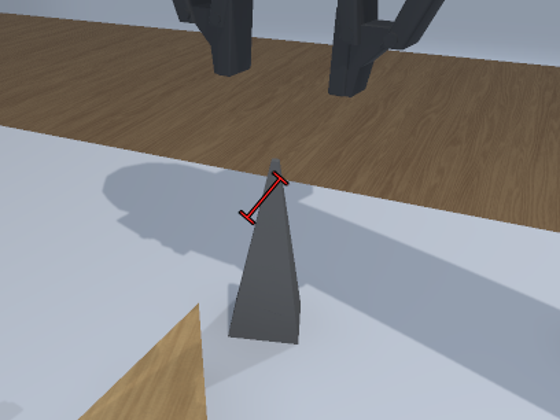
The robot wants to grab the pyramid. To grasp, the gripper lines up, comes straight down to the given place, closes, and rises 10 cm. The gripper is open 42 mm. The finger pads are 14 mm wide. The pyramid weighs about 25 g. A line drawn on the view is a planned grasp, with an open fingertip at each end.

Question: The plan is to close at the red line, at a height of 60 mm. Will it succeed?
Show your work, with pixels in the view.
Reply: Open fingertips: [247, 217] and [280, 178]
Way in: clear.
The fingers overlap it by 19 mm from their tips.
Width at the pads: 11 mm
Once gripped, the pads press on it about 10° from head-on.
Weight: about 25 g
Center of mass: [268, 280], 2 mm horizontally from the middle of where it's gripped
The pads can hold that.
Answer: Yes
